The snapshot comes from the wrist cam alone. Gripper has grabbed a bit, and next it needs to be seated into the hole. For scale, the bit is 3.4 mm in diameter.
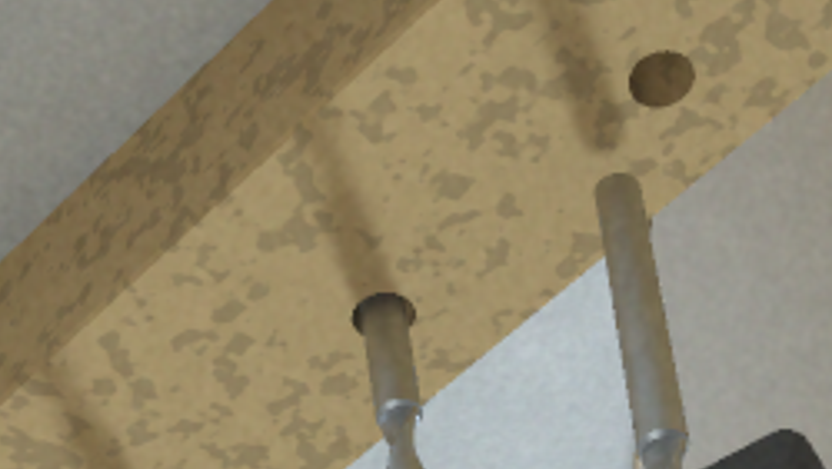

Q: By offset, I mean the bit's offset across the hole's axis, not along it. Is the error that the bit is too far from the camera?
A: Yes
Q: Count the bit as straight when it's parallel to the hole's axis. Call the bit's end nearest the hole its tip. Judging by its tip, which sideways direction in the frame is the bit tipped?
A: Right
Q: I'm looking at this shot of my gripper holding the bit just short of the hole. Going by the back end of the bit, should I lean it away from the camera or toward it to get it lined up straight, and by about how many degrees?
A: Toward the camera, 2°
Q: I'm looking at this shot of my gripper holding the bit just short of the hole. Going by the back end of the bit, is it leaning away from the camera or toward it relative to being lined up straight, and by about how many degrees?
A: Away from the camera, 2°
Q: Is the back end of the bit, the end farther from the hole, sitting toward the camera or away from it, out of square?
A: Away from it
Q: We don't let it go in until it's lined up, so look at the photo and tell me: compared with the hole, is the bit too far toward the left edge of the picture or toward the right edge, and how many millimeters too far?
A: Toward the left edge, 5.5 mm
